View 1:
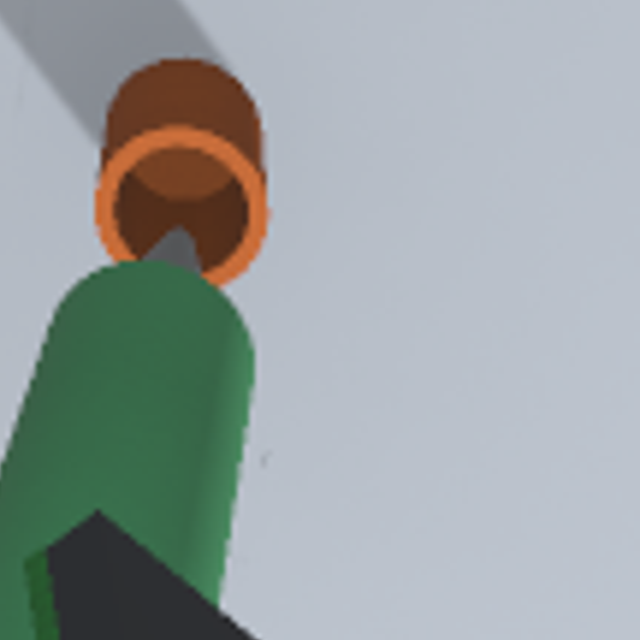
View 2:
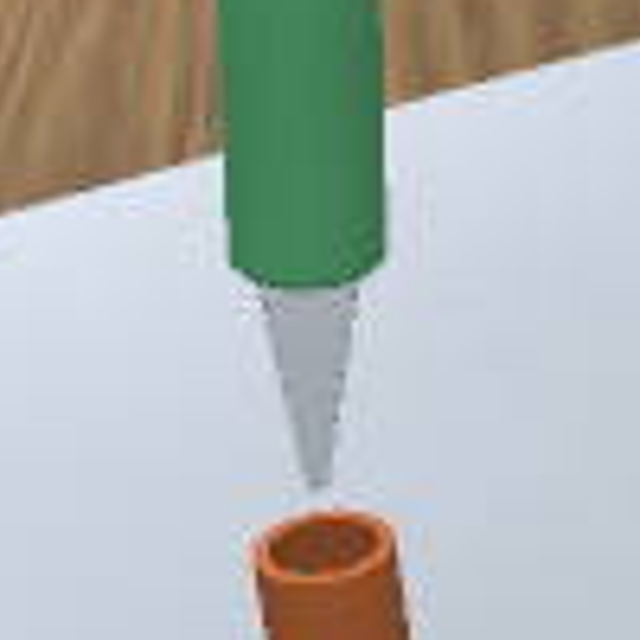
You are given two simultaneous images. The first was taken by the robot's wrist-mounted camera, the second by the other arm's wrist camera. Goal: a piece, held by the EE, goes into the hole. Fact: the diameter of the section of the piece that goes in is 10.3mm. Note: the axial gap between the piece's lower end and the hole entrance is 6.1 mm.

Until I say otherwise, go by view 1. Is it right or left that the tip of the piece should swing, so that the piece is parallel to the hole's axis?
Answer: left
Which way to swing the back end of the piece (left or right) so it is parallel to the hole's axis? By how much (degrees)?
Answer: 4° right
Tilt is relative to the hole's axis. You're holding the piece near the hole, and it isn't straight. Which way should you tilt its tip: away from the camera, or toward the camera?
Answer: away
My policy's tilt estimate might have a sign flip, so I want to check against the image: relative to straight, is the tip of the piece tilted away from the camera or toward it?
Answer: The tip is tilted toward the camera.
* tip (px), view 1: (179, 240)
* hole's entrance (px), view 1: (180, 211)
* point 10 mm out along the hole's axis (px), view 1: (179, 247)
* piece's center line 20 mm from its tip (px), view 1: (155, 337)
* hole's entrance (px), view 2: (323, 545)
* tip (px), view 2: (317, 487)
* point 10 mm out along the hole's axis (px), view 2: (309, 455)
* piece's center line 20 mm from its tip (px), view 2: (308, 294)
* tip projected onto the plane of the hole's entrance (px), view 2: (325, 542)
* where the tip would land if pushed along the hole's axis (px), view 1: (180, 219)
